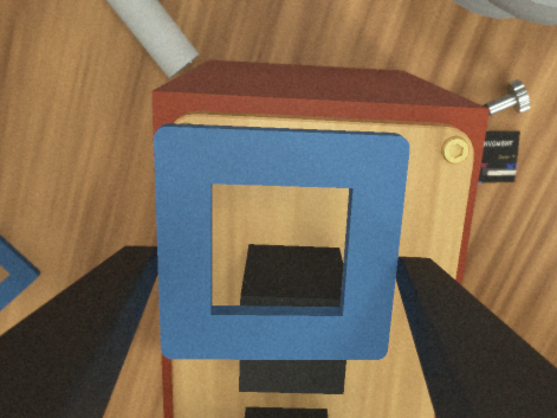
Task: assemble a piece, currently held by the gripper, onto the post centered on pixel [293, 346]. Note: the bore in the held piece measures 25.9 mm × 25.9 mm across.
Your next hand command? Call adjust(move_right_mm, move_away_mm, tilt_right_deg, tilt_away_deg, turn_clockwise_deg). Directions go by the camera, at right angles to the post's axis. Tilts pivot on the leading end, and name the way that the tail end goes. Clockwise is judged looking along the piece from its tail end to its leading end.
adjust(3.0, 26.7, -3, 1, 0)
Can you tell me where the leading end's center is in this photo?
(279, 245)
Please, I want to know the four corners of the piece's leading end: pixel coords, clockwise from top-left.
(156, 122), (405, 132), (382, 349), (163, 348)
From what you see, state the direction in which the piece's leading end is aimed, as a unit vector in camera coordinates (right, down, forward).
[-0.09, -0.36, 0.93]
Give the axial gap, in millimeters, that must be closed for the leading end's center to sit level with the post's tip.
8 mm
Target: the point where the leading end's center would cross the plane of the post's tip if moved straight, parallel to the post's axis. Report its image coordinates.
(279, 233)
